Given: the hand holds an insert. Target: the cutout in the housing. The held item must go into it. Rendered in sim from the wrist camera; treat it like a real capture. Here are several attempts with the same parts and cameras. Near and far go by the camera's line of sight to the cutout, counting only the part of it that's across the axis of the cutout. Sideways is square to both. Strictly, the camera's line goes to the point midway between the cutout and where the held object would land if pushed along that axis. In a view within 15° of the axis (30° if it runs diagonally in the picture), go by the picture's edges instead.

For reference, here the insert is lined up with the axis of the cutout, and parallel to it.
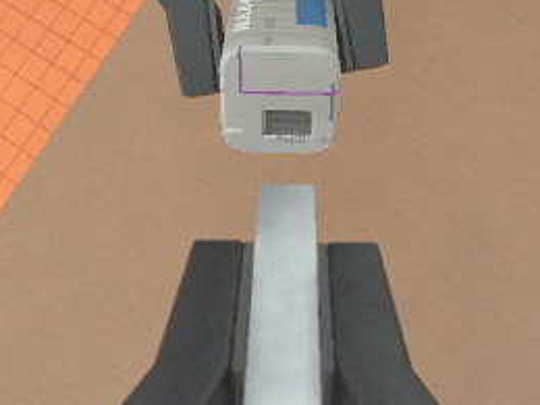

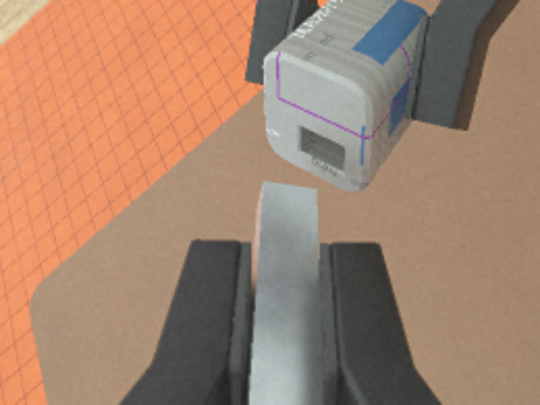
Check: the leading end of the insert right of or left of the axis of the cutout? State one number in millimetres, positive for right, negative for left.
0.8

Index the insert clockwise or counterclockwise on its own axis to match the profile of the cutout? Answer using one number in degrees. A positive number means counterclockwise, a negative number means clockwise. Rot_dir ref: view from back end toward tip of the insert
12

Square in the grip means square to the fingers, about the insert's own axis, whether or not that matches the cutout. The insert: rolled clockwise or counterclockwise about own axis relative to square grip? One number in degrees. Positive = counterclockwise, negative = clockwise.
-10

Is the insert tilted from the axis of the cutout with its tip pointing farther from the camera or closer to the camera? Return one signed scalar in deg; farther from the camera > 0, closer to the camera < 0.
19

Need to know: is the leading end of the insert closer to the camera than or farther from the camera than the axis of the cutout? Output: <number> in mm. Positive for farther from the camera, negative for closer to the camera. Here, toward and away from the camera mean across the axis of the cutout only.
1.5

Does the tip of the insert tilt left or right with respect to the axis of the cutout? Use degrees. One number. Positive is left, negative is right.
29

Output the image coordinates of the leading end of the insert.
(286, 196)

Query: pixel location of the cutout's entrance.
(320, 149)

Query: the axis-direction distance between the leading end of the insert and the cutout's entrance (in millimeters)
13.1 mm

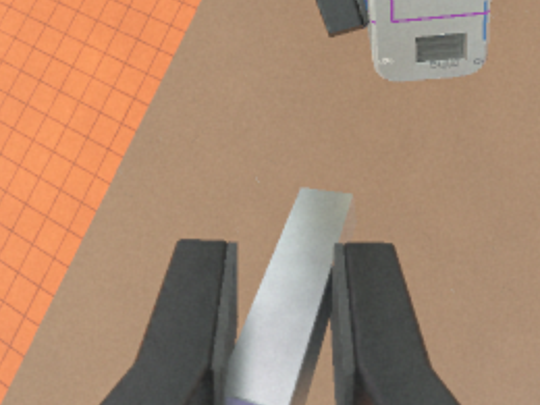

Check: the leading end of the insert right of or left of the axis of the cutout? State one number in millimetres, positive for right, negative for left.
-30.0

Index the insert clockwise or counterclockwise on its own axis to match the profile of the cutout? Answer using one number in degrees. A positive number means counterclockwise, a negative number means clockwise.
-3

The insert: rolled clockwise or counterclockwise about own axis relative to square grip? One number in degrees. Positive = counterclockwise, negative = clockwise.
10

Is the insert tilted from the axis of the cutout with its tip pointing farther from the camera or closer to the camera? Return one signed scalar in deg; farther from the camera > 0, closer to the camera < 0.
10

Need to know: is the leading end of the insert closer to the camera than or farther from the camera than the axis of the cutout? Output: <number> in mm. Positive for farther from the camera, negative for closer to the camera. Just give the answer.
9.4

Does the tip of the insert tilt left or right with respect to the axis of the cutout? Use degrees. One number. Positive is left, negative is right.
-16

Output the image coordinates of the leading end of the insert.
(329, 203)

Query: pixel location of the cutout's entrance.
(440, 49)

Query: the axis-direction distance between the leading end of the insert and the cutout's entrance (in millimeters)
30.3 mm

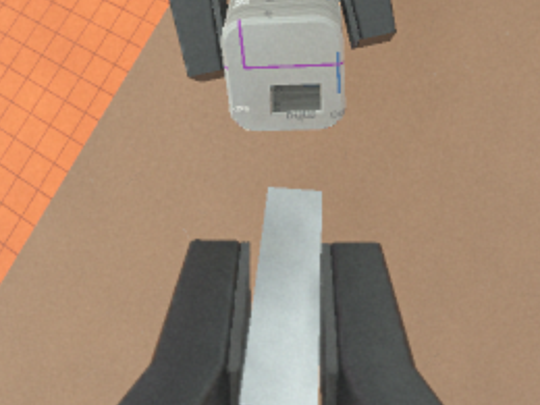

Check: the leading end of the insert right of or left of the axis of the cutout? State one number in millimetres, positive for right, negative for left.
0.3

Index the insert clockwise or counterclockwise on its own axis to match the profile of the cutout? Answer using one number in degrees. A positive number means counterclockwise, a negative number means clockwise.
6

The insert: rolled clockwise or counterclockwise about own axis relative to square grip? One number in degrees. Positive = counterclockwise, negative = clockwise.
-1

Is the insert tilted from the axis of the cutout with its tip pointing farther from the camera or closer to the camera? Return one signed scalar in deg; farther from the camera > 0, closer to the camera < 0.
3

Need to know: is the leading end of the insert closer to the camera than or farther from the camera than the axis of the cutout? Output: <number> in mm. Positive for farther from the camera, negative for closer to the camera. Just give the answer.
9.2

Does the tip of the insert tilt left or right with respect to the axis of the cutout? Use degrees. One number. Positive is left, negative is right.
-2

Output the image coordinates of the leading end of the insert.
(294, 201)

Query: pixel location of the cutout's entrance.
(295, 99)

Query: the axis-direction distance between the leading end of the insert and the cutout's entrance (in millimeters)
21.1 mm

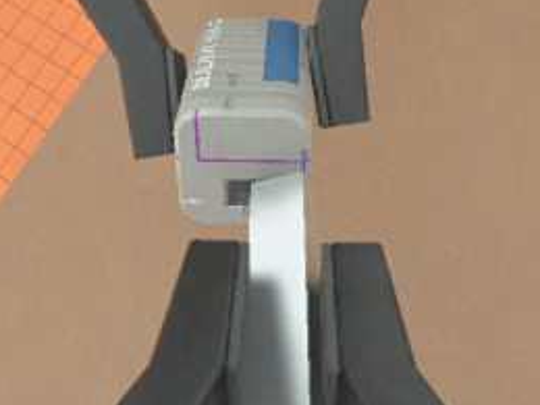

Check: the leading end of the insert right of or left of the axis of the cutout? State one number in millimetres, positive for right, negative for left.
5.9

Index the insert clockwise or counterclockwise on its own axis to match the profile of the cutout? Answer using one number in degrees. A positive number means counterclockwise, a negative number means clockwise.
-23

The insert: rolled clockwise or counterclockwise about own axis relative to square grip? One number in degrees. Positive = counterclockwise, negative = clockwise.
23

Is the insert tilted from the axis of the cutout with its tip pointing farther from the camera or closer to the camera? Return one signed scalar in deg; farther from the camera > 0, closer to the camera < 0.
-10

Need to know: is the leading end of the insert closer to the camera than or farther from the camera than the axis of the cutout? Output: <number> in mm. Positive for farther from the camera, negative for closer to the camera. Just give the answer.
-4.5

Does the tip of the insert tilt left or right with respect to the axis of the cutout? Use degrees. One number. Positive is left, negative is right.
2

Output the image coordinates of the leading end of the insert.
(283, 186)

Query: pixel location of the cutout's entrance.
(254, 194)

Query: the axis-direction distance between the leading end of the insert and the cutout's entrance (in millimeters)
1.5 mm
